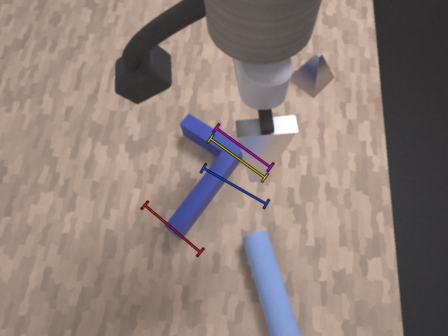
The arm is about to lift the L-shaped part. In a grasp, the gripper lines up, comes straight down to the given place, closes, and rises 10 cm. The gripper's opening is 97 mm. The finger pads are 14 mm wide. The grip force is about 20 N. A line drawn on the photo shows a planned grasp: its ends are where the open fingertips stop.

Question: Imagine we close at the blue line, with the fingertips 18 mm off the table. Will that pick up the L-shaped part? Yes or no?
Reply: Yes
